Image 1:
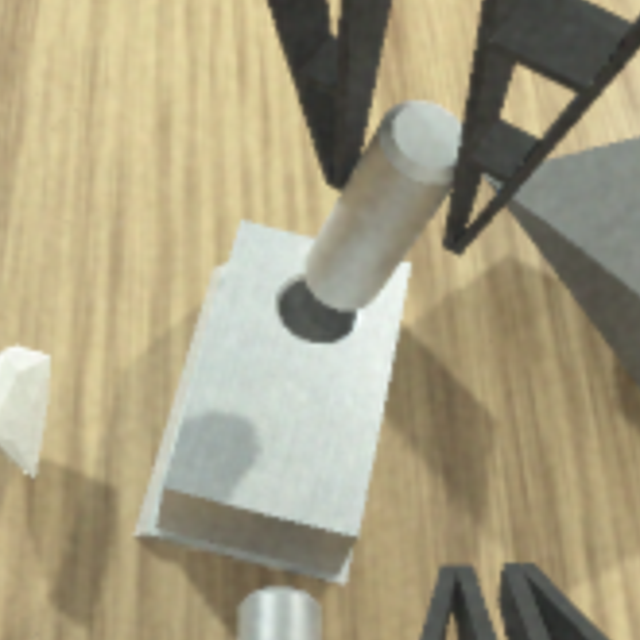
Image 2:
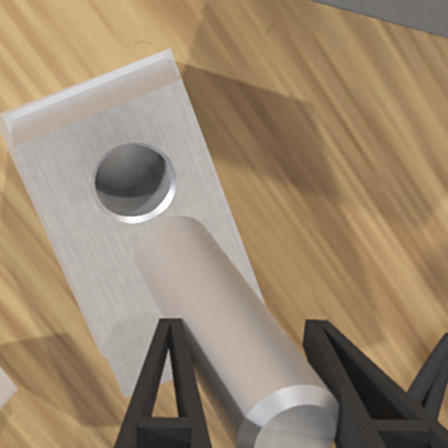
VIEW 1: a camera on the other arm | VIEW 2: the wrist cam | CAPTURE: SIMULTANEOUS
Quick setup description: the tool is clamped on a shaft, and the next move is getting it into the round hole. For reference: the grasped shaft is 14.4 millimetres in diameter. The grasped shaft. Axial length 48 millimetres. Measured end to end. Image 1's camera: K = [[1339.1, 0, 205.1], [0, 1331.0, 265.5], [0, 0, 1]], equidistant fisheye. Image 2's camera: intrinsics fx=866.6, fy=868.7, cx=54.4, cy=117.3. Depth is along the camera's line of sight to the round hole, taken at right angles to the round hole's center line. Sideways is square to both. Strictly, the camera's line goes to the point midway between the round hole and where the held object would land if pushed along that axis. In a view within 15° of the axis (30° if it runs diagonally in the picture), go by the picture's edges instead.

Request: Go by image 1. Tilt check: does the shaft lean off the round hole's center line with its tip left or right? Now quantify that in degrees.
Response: 7° left
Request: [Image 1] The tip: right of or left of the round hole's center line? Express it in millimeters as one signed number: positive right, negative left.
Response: +2.2
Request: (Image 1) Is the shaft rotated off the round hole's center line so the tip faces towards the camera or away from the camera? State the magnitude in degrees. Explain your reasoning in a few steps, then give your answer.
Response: Tip at [341, 277]
30 mm back along its center line: [393, 194]
If it were straight, that would be at [376, 167]
The difference has a component of 18.4 px towards the camera
At about 4.73 px/mm, that's 18.4 / 4.73 = 3.9 mm
Its back end leans asin(3.9 / 30) = 7° that way, so its tip points away from the camera
Answer: 7° away
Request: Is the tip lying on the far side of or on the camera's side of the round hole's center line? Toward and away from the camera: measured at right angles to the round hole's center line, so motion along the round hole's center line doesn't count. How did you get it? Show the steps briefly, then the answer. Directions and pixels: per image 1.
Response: Image 1: tip at [341, 277], round hole at [318, 308]
Image 2: tip at [169, 247], round hole at [133, 183]
Let g be the gap along the axis, d the offset away from image 1's camera, and s the offset to the right in image 1
s ≈ 2.2 mm
In image 1 it looks 6.3 mm out along the axis: 0.59 g + 0.81 d - 0.01 s = 6.3
In image 2 it looks 12.7 mm out along the axis: 0.4 g - 0.92 d + 0.04 s = 12.7
Solving: g = 18.5 mm, d = -5.7 mm
Answer: Camera's side
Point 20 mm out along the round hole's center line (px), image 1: [338, 244]
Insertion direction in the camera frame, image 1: [-0.11, 0.59, 0.80]
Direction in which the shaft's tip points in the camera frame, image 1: [-0.18, 0.44, 0.88]
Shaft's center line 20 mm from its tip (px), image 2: [212, 313]
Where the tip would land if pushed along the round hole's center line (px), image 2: [152, 205]
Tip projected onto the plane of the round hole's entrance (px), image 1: [322, 334]
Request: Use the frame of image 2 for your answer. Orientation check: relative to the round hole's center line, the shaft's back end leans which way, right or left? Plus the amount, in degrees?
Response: 7° right
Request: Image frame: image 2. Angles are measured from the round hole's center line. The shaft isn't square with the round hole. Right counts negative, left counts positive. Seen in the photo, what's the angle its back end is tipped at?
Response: -7°
